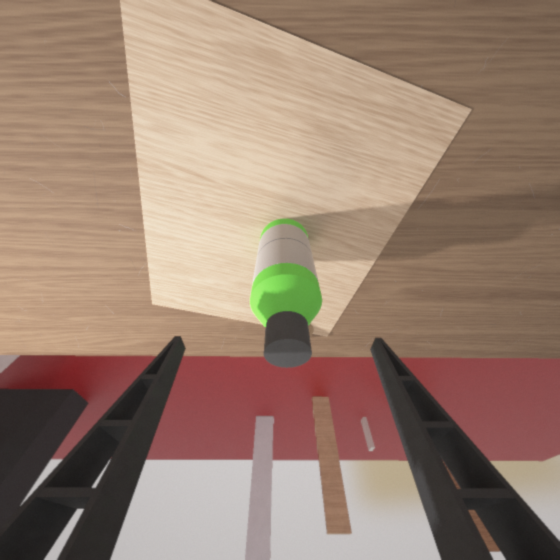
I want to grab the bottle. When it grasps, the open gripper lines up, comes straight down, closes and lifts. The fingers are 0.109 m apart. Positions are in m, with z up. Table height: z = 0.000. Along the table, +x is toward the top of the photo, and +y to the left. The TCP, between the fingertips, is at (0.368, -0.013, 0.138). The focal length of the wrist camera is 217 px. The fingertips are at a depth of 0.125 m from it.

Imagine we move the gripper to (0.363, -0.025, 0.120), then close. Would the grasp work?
Yes

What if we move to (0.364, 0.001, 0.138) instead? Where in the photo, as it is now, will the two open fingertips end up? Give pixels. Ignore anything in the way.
(161, 346) and (347, 347)

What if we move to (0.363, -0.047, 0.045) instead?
(257, 262) and (374, 263)

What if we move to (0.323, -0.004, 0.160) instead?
(175, 418) and (352, 418)

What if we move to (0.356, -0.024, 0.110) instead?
(217, 320) and (370, 321)

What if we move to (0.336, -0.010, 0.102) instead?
(206, 329) and (342, 330)

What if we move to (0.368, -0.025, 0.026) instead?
(236, 248) and (346, 249)

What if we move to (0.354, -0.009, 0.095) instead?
(202, 308) and (343, 309)
